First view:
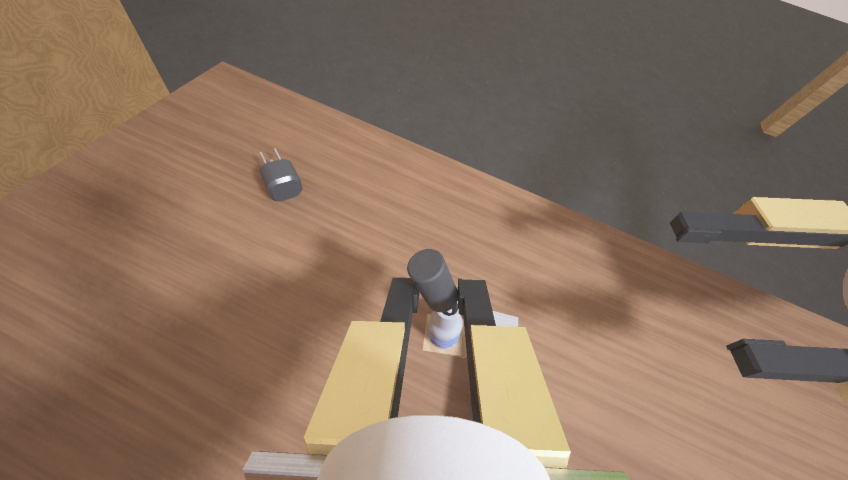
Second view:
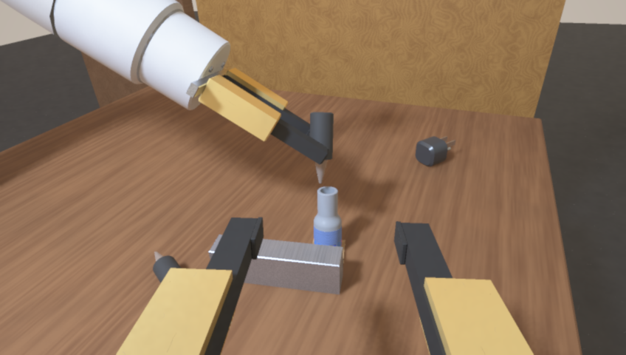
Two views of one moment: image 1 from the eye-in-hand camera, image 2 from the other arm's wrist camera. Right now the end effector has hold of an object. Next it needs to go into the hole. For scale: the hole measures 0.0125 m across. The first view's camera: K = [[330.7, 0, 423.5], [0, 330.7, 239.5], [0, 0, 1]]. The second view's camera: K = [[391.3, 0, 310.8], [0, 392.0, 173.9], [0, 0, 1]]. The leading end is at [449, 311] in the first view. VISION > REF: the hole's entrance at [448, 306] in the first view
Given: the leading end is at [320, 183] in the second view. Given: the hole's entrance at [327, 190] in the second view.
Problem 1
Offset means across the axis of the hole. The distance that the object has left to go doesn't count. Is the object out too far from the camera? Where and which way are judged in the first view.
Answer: No

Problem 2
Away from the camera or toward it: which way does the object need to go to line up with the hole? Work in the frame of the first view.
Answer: away

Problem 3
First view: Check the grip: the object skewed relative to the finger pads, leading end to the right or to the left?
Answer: Right
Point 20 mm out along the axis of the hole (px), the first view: [451, 293]
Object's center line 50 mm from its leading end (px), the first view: [429, 271]
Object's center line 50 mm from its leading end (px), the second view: [321, 121]
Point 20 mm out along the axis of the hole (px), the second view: [327, 168]
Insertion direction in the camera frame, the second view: [0.02, 0.92, 0.39]
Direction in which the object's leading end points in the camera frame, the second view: [-0.02, 0.99, 0.12]
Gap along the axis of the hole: 7 mm
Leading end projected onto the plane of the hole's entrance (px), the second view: [320, 190]
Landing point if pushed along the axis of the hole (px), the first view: [449, 315]

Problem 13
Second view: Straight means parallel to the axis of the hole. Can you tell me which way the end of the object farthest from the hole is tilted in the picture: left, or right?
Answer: Right

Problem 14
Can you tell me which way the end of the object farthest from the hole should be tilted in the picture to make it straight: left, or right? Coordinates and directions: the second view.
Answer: Left
